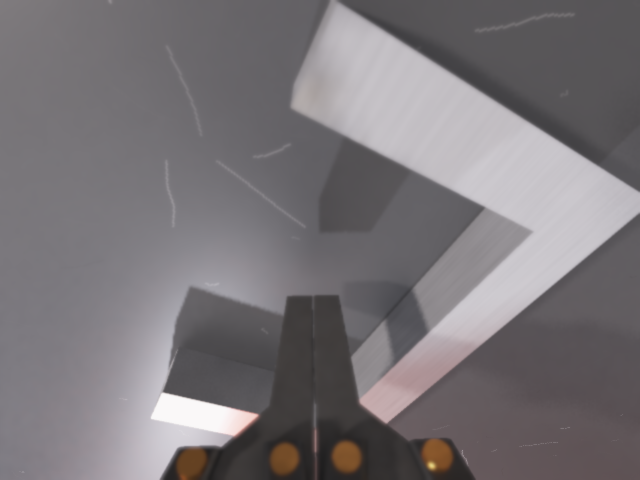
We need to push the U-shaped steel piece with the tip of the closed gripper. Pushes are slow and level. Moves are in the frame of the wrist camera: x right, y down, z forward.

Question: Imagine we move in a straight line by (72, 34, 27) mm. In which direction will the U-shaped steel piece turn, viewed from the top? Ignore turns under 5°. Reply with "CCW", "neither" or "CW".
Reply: neither
